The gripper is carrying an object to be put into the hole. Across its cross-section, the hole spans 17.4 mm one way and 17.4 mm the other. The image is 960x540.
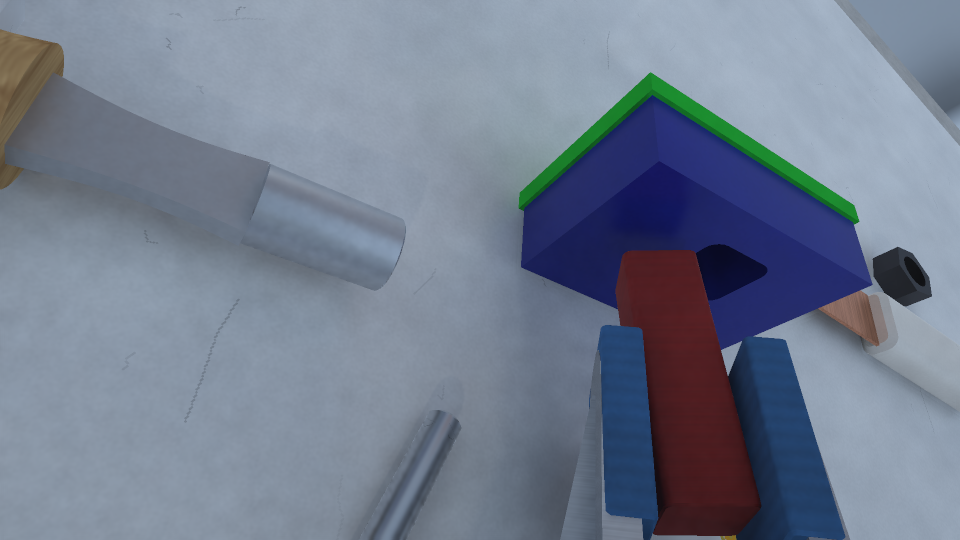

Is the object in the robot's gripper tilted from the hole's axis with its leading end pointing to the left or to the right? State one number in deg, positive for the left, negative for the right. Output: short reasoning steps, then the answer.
Leading end at [653, 272]
30 mm back along its center line: [681, 409]
If it were straight, that would be at [666, 416]
The difference has a component of 16.4 px to the right
At about 6.08 px/mm, that's 16.4 / 6.08 = 2.7 mm
Its back end leans asin(2.7 / 30) = 5° that way, so its leading end points to the left
Final answer: +5

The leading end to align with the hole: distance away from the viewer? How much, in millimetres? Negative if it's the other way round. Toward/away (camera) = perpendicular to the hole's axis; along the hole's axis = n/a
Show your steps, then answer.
Leading end at [653, 272], hole at [713, 274]
Gap along the axis ≈ 6.8 mm
Pushed straight in, it lands at [651, 244]
Its miss has a component of 36.0 px toward the viewer
Scale that way ≈ 2.69 px/mm
Offset = 36.0 / 2.69 = 13.4 mm
Final answer: +13.4

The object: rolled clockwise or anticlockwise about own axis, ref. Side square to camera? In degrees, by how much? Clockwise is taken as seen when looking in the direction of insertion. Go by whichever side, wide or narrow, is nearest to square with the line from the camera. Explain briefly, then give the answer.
Across its leading end, its midline runs from [618, 272] to [689, 272]
Square to the camera, that would run from [618, 278] to [690, 265]
So it's rolled about 16° clockwise
Final answer: Clockwise, 16 degrees

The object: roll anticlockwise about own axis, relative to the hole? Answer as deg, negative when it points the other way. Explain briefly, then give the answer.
Across its leading end, its midline runs from [618, 272] to [689, 272]
Matched to the hole, that would run from [627, 259] to [679, 284]
So it's rolled about 35° anticlockwise
Final answer: +35

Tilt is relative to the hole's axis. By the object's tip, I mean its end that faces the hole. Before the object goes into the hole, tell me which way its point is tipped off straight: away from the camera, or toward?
Away

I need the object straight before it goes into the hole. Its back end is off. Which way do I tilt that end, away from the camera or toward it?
Away from the camera.

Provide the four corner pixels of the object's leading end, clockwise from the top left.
[623, 249], [697, 248], [682, 293], [614, 294]

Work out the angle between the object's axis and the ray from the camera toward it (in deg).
52 degrees

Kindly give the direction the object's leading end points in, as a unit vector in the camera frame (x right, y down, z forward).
[0.02, -0.77, 0.64]
